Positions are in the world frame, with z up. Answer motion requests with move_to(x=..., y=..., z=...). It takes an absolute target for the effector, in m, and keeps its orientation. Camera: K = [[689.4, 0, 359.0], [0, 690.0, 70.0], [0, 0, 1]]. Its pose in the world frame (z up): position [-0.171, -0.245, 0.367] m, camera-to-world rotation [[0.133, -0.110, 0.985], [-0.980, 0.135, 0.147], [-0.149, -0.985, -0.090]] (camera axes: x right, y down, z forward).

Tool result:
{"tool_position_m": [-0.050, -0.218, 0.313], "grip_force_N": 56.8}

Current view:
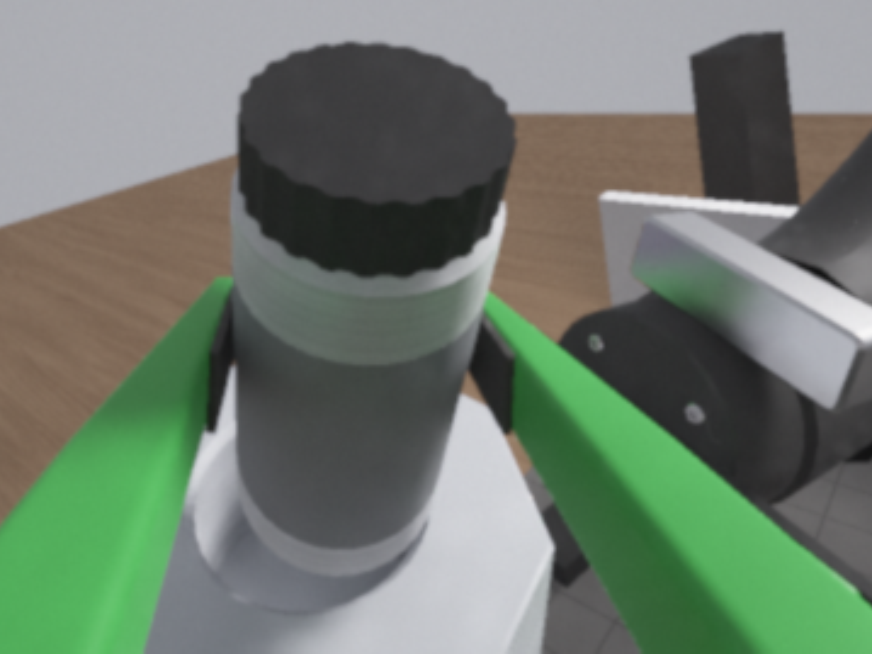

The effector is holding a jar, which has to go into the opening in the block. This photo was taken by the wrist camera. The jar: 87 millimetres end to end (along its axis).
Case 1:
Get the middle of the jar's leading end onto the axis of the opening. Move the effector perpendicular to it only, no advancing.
move_to(x=-0.046, y=-0.212, z=0.315)
